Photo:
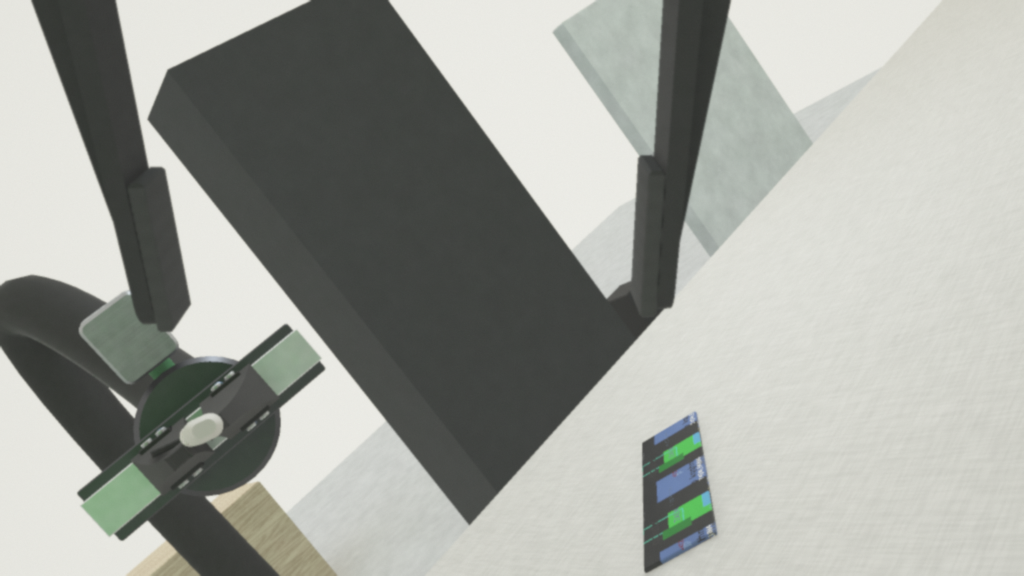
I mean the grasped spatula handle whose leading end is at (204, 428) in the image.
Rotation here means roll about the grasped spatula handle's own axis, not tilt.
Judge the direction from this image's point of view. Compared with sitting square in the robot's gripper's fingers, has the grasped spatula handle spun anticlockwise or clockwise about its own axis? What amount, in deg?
Clockwise, 16 degrees
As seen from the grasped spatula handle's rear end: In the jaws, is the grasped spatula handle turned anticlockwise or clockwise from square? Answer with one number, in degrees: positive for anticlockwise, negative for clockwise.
16
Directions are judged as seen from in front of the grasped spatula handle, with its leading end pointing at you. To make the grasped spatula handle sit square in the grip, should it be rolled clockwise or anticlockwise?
Anticlockwise
